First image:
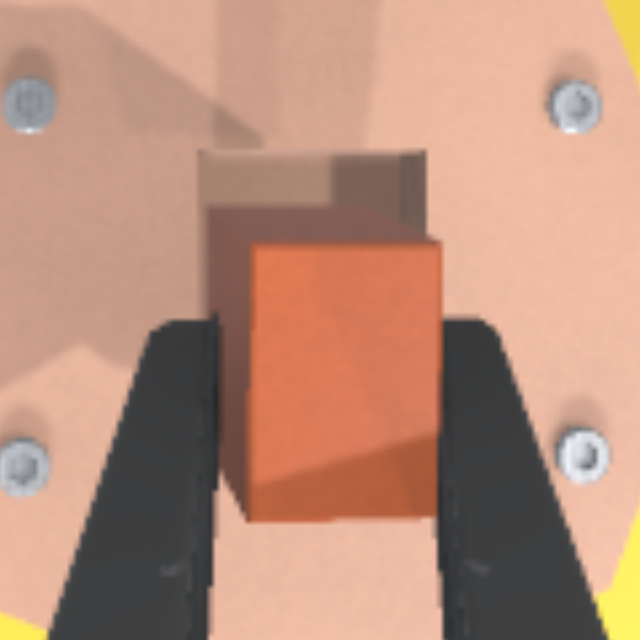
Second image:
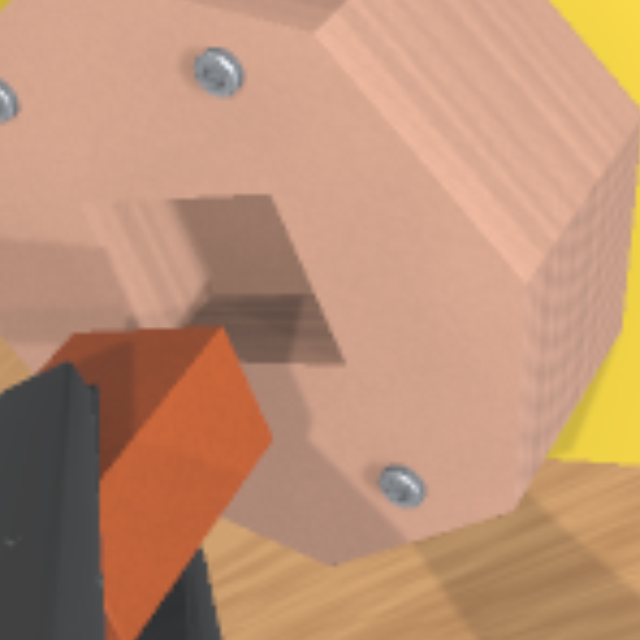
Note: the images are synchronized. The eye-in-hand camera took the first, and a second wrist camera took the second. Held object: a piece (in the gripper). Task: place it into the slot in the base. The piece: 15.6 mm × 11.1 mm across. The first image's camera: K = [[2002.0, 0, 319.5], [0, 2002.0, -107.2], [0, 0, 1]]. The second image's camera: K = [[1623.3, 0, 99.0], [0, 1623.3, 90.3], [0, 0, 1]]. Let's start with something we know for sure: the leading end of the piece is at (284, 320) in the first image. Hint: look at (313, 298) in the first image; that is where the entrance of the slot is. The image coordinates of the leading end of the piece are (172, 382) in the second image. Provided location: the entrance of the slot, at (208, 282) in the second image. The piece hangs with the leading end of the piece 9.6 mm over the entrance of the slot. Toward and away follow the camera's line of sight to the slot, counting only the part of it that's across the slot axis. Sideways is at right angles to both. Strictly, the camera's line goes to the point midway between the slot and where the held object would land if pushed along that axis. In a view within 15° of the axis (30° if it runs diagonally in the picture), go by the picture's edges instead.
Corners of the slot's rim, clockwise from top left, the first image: (197, 150), (425, 150), (428, 447), (195, 452)
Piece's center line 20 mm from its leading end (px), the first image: (335, 370)
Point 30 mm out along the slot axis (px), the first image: (386, 323)
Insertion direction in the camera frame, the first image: [-0.15, 0.15, 0.98]
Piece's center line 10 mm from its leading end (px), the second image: (111, 459)
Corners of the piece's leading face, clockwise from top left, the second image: (74, 331), (223, 323), (274, 437), (125, 436)
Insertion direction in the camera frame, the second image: [0.57, -0.50, 0.65]
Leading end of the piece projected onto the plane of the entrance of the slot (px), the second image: (232, 314)
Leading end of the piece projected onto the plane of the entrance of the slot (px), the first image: (267, 312)

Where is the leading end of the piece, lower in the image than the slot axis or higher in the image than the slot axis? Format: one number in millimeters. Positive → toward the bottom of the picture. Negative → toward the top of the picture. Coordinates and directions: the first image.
1.0

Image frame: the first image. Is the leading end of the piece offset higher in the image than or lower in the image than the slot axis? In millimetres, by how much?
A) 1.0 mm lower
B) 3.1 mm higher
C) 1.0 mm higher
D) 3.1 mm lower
A

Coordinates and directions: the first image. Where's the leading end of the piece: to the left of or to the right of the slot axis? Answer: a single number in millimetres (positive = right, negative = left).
-3.4

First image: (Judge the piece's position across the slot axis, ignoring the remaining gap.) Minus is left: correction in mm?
3.4 mm

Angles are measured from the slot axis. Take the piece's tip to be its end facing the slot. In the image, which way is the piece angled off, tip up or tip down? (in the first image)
Tip up

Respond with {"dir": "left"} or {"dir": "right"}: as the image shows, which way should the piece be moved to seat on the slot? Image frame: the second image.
{"dir": "left"}
